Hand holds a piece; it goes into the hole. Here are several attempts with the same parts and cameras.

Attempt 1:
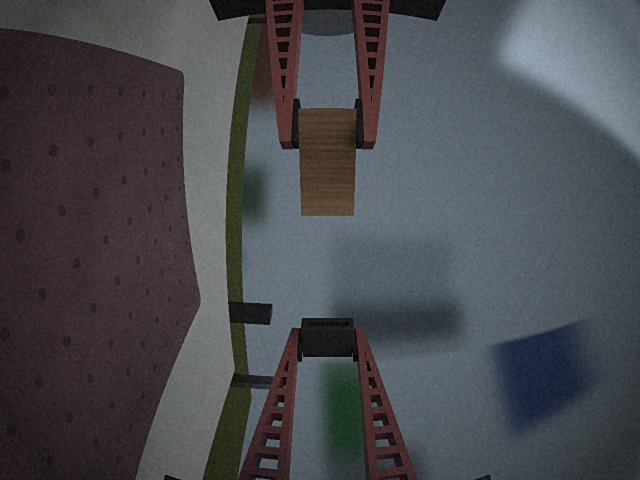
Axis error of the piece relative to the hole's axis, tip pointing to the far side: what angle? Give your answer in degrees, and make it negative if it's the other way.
0

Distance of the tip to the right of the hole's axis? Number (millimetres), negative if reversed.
0.0

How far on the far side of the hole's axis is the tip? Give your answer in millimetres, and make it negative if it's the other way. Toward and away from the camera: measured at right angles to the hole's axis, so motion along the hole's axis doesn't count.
0.0

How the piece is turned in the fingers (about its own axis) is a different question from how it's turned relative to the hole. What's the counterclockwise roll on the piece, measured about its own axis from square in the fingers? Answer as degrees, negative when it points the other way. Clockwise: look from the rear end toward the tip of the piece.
0

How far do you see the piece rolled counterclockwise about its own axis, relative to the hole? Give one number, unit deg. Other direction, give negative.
0
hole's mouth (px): (327, 323)
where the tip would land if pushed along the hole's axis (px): (327, 323)
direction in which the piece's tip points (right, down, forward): [0.00, 0.90, 0.43]

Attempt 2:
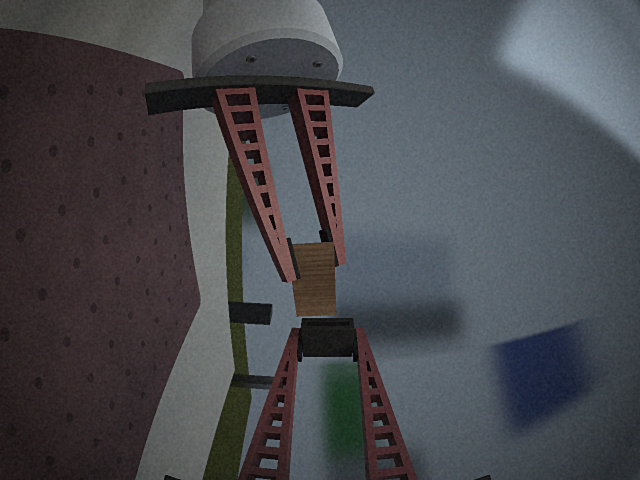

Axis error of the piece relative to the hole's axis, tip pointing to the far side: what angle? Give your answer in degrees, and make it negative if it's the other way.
-1

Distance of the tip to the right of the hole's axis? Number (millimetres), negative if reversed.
-5.8

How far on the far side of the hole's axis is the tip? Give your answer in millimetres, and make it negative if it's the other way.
6.2

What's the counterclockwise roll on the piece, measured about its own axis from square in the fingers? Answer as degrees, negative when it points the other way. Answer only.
-31

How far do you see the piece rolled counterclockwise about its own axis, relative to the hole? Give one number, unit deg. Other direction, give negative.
2
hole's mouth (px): (327, 323)
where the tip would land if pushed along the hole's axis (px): (316, 315)
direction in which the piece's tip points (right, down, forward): [0.04, 0.91, 0.41]

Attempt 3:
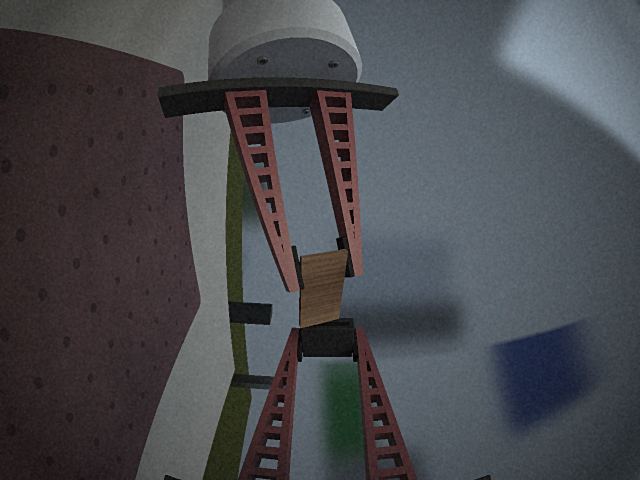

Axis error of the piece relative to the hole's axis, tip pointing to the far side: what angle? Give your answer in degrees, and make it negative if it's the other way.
3

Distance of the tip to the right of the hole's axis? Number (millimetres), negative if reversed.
-4.3

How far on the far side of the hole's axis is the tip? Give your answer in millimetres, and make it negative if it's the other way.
0.2

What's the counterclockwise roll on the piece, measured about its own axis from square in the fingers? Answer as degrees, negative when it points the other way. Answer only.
-1

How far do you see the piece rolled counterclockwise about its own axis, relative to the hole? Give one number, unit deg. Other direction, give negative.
23
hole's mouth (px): (327, 323)
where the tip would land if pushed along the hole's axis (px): (319, 323)
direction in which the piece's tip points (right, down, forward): [-0.07, 0.87, 0.48]

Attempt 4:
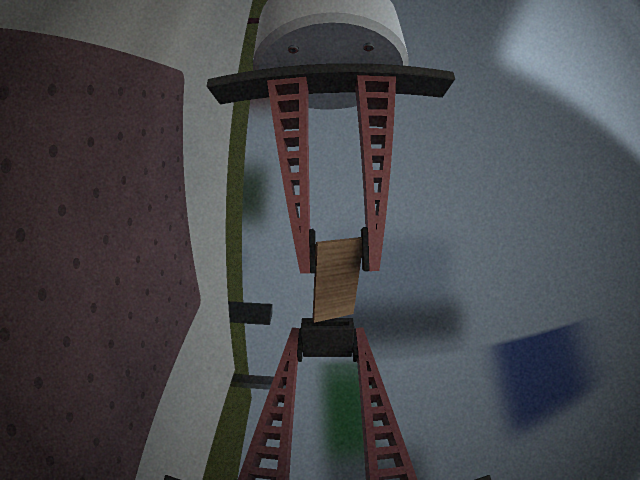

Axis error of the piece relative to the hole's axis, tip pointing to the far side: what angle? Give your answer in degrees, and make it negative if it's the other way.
-1

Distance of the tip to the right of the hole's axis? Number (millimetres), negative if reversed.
2.9

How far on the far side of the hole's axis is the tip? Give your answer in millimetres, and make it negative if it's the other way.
-1.9

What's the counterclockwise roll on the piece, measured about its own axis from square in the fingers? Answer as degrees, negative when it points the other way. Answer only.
22

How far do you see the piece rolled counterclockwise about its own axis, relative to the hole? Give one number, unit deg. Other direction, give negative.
22
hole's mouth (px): (327, 323)
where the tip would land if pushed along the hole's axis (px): (333, 325)
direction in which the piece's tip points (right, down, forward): [-0.06, 0.91, 0.41]

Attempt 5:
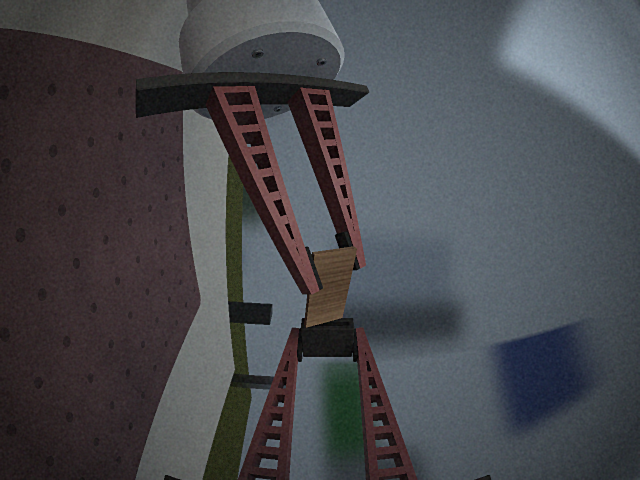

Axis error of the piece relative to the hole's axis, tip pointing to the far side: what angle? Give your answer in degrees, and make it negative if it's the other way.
0

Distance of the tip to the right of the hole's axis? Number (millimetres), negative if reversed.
-2.0

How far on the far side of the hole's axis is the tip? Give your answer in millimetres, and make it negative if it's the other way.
0.0

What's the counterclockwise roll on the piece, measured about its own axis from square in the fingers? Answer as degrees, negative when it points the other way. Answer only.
-15

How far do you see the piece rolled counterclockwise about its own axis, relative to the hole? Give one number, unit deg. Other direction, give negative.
28
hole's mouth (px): (327, 323)
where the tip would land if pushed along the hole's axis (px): (323, 323)
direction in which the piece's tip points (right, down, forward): [-0.13, 0.89, 0.43]
